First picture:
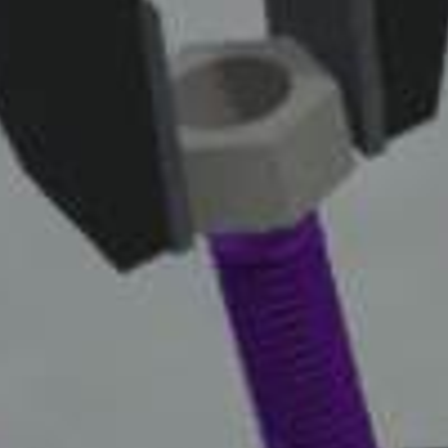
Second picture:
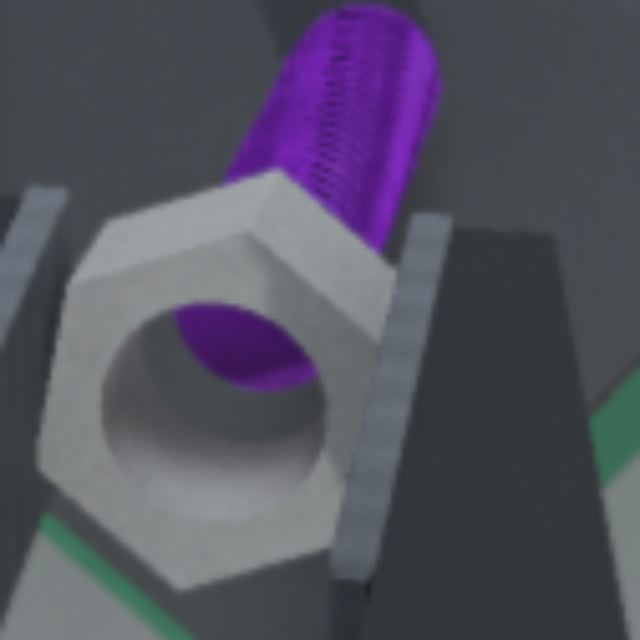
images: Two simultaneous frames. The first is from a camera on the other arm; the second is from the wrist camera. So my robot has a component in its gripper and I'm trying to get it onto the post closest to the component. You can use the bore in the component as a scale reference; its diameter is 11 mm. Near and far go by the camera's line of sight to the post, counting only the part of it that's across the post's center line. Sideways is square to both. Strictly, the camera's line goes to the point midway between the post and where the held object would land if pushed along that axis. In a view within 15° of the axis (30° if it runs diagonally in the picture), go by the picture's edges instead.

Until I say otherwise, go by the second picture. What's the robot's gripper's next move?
It's lined up and straight, so push it straight on.
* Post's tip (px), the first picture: [260, 222]
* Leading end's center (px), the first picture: [249, 178]
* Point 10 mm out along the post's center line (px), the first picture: [234, 122]
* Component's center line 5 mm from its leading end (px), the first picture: [236, 128]
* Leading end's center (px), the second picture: [246, 339]
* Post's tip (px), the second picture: [262, 304]
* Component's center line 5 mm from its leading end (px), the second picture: [227, 381]
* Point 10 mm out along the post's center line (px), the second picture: [225, 386]
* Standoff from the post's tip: 0.0044 m
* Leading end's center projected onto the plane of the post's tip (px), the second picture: [262, 304]
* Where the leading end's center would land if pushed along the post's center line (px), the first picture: [260, 222]
